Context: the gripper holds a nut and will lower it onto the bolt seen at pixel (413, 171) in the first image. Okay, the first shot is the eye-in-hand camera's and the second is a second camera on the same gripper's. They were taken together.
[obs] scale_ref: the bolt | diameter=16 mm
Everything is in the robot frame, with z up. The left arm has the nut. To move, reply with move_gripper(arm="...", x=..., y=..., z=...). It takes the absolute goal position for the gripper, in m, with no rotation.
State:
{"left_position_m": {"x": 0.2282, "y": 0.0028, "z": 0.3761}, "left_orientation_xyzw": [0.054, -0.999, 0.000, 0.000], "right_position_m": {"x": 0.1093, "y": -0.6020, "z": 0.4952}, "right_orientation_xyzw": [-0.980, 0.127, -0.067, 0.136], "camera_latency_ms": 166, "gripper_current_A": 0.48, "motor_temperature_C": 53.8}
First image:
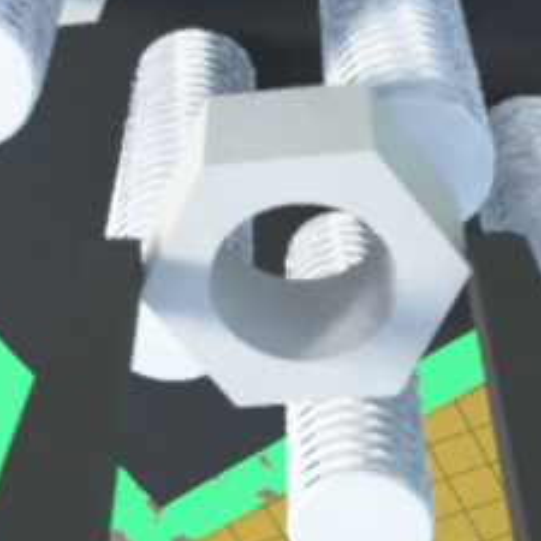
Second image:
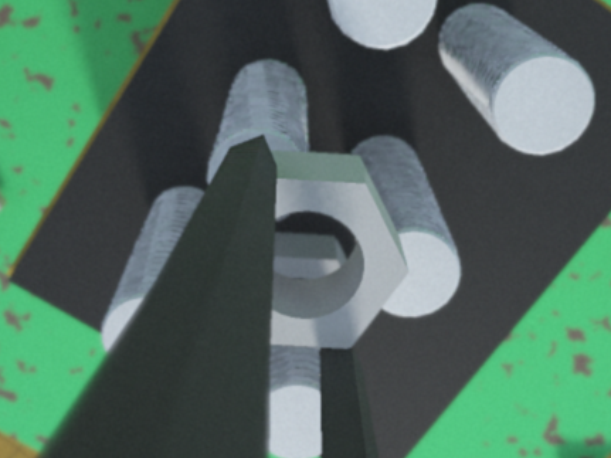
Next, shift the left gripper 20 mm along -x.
move_gripper(arm="left", x=0.2082, y=0.0028, z=0.3761)
